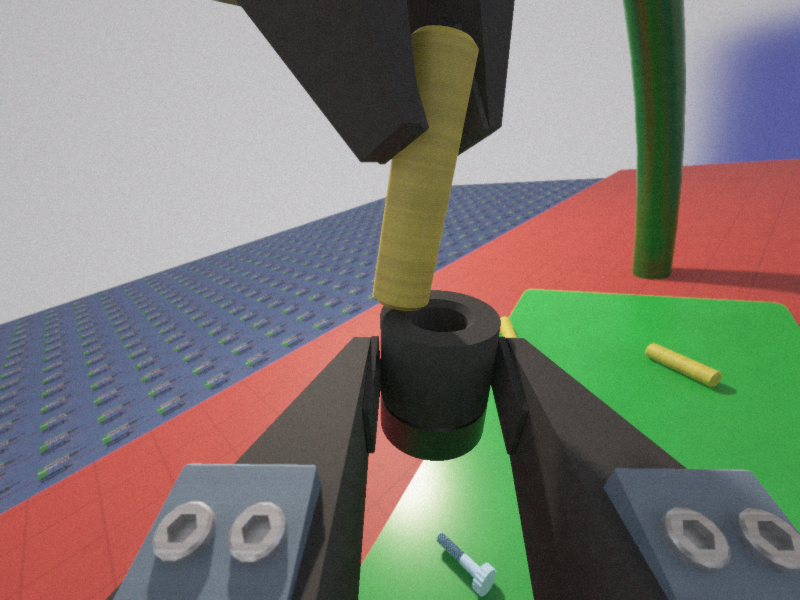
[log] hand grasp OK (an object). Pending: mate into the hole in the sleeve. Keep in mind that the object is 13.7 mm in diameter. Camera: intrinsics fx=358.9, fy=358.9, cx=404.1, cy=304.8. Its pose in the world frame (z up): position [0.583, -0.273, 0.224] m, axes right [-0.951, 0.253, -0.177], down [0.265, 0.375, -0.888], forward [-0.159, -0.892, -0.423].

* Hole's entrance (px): (439,314)
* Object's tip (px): (399,302)
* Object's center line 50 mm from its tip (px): (439,66)
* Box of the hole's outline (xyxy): [411, 301, 468, 328]
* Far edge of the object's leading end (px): (400,294)
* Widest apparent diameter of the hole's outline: 57 px
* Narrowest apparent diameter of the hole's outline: 26 px
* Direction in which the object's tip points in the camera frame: [-0.16, 0.93, 0.34]
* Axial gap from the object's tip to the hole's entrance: 2.4 mm
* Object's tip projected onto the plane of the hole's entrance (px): (399,310)
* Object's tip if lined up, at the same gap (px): (440,305)

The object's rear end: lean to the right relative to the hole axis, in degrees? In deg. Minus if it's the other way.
7

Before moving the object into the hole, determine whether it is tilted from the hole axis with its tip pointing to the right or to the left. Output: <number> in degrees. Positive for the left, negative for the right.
7

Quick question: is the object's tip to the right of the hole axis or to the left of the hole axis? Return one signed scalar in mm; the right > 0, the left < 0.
-10.0

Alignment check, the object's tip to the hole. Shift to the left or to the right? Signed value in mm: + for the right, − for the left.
10.0

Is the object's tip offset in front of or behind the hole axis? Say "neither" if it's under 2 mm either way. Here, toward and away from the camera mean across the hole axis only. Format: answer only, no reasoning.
neither

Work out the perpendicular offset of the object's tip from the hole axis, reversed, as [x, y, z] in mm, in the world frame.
[-9.0, 3.8, -2.0]

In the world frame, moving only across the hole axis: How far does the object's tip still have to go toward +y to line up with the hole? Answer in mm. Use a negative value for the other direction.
3.8

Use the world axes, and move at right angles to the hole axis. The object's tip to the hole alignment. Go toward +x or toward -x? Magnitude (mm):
-x, 9.0 mm

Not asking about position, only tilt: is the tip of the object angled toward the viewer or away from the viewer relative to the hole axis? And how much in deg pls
Toward, 6°

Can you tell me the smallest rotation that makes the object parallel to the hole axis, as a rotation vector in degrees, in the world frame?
[-4, 9, -1]
